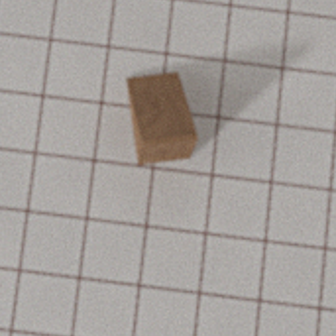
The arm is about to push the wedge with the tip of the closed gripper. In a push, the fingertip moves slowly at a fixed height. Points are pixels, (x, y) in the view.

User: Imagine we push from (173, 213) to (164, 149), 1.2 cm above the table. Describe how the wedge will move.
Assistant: It slides along with almost no turn.
